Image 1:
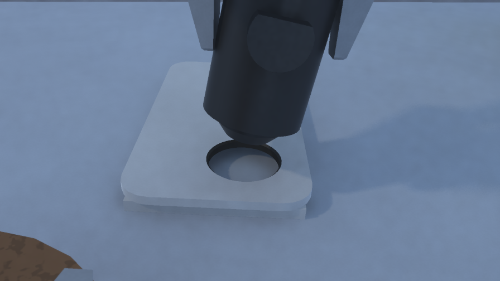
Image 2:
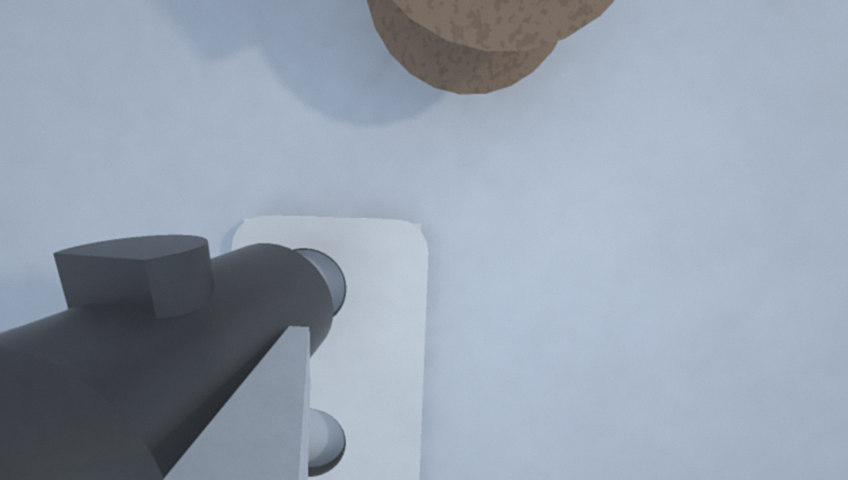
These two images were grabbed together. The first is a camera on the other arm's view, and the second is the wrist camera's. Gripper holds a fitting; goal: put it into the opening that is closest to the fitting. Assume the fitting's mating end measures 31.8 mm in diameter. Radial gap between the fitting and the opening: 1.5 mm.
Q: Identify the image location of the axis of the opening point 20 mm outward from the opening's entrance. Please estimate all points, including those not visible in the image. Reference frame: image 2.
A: [287, 303]
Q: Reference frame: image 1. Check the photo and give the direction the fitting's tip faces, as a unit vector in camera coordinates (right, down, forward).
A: [-0.22, 0.88, 0.43]
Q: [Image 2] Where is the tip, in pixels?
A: [289, 292]
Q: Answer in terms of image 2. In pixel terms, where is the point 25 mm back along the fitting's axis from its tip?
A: [244, 324]
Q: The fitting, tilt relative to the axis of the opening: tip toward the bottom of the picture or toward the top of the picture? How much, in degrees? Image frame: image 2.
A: 6 degrees up
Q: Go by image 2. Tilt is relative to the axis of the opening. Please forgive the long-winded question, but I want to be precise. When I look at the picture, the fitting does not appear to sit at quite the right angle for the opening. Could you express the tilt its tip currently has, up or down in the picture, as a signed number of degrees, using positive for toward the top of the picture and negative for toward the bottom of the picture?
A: +6°
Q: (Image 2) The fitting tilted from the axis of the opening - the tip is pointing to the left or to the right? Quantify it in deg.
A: 10 degrees right
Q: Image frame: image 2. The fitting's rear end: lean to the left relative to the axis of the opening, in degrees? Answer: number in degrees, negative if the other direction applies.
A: 10
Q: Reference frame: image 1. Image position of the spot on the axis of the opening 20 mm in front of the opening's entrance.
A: [246, 122]
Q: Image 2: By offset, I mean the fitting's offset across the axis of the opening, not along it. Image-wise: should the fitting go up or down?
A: Down
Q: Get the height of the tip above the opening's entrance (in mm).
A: 16.2
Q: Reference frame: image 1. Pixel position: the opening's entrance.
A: [244, 158]
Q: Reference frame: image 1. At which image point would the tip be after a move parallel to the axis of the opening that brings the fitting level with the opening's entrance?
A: [245, 162]
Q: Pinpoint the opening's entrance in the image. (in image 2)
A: [305, 288]
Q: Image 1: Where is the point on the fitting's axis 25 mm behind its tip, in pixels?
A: [260, 82]
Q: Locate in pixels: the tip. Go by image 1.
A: [247, 133]
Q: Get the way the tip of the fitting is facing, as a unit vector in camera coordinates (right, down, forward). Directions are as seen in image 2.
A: [0.13, -0.22, 0.97]
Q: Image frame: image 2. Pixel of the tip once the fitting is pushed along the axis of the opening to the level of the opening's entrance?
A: [303, 281]
